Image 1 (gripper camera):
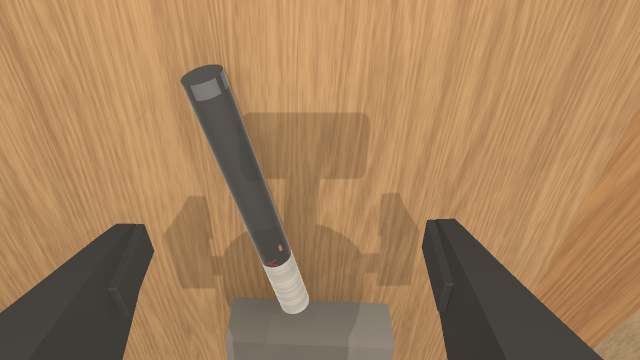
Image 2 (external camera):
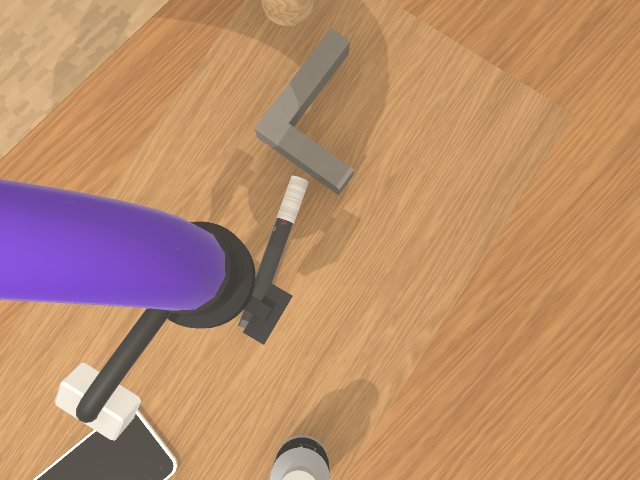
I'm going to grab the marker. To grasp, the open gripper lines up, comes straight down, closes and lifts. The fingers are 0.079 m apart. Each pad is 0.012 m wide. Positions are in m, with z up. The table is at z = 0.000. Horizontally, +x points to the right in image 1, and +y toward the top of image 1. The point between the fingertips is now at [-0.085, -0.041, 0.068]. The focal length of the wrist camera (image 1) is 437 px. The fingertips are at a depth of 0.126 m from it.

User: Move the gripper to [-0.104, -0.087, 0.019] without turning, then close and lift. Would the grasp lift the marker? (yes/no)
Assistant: no

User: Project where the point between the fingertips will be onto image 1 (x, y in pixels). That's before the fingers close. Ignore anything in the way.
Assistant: [255, 227]

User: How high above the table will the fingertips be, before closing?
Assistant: 0.019 m

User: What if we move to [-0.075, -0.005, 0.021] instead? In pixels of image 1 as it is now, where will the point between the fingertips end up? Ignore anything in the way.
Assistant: [320, 48]

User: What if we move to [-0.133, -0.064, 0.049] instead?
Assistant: [157, 243]
